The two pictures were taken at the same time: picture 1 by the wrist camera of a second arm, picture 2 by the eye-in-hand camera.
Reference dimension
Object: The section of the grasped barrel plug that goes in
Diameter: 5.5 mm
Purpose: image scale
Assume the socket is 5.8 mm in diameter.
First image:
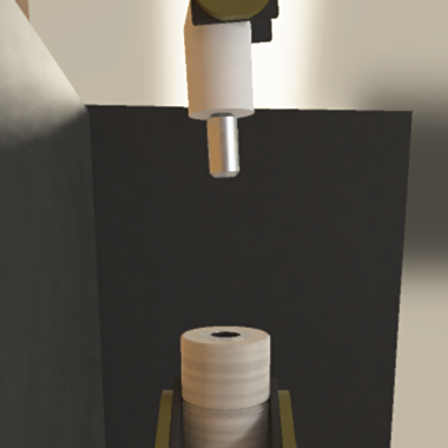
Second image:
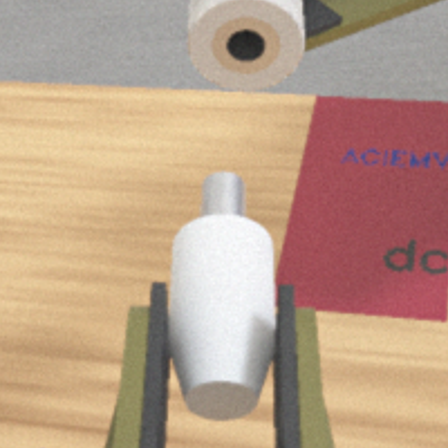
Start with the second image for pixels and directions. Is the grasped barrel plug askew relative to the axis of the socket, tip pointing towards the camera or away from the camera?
towards
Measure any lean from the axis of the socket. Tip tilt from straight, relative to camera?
3° toward the camera.
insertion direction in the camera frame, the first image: [0.00, 0.98, 0.22]
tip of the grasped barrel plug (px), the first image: (224, 176)
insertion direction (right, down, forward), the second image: [0.01, -0.69, 0.73]
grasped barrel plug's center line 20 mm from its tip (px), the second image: (222, 308)
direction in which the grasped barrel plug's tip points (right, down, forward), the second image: [0.00, -0.72, 0.69]
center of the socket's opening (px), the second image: (246, 45)
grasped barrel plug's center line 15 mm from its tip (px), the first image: (220, 90)
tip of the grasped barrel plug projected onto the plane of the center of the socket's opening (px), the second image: (225, 46)
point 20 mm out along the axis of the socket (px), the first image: (225, 229)
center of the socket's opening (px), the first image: (225, 334)
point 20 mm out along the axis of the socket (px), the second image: (246, 133)
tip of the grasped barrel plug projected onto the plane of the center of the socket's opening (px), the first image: (224, 331)
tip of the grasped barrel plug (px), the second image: (223, 182)
